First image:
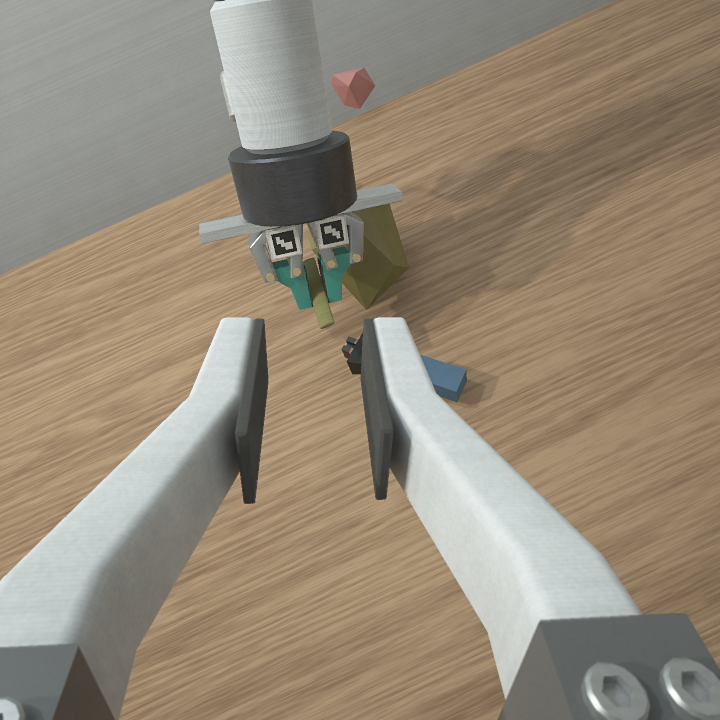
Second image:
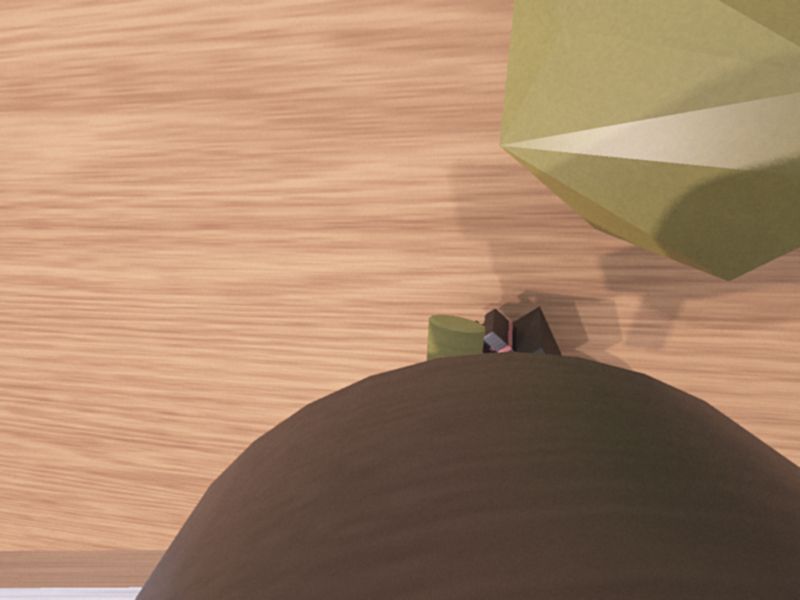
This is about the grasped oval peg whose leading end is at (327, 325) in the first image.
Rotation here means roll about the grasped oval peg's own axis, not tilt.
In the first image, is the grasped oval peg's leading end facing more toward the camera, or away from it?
Toward
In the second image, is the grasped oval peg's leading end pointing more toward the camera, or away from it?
Away
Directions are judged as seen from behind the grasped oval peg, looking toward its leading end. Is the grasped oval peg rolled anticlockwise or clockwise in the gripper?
Clockwise
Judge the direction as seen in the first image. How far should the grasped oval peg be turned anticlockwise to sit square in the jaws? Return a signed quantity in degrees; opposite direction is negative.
-17
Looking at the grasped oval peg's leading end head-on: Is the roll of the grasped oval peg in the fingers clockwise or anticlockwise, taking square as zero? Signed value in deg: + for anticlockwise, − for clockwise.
17
